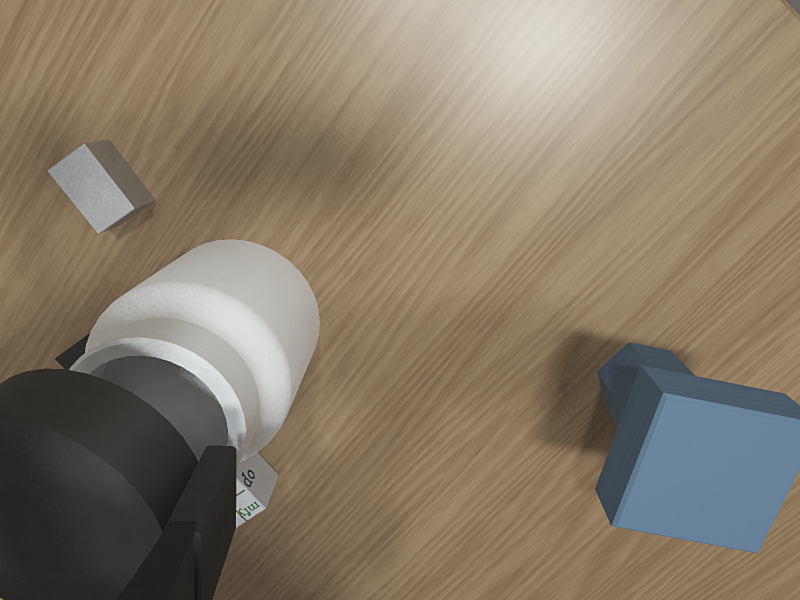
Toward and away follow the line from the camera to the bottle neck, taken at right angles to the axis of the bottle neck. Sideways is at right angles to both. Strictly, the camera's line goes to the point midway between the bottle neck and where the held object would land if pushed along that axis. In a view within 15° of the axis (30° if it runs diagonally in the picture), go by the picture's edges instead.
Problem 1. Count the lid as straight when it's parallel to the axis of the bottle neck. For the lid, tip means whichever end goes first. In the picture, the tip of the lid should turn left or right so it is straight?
left

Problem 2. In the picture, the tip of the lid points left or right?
right

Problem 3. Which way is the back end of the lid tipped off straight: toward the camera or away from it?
The back end is tipped away from the camera.

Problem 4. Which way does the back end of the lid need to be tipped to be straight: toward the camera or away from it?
The back end needs to be tipped toward the camera.

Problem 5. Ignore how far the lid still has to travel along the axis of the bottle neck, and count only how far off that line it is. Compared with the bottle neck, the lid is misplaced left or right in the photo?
Left

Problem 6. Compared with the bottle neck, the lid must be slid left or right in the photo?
Right

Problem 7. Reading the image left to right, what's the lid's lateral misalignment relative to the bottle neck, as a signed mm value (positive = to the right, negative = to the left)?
-3.2 mm
